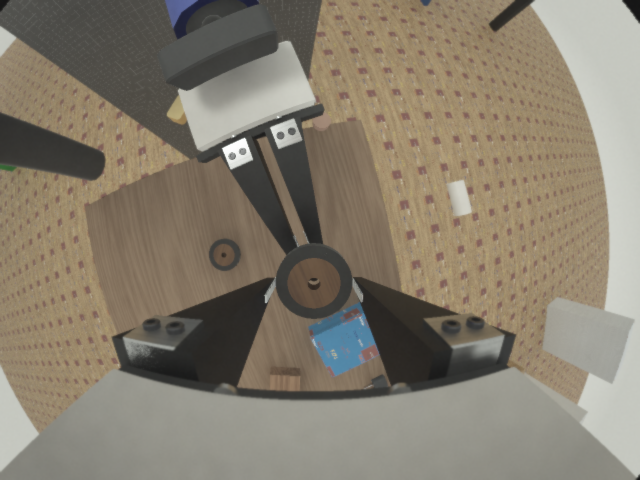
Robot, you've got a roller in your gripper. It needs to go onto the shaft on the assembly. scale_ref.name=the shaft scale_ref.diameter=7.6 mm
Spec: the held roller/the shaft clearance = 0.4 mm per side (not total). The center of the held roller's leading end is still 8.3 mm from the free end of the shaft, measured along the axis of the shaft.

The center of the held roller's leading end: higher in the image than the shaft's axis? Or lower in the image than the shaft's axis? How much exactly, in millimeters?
0 mm
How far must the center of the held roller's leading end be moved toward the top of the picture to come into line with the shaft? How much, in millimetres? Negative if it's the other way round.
0
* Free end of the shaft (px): [313, 276]
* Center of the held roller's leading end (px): [313, 278]
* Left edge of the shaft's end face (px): [308, 276]
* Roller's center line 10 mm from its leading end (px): [314, 283]
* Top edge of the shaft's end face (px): [313, 271]
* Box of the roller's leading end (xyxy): [277, 242, 349, 311]
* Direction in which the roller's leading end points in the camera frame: [-0.01, -0.17, 0.99]
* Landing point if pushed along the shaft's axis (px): [313, 275]
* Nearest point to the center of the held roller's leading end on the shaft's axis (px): [313, 279]
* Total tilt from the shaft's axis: 2°
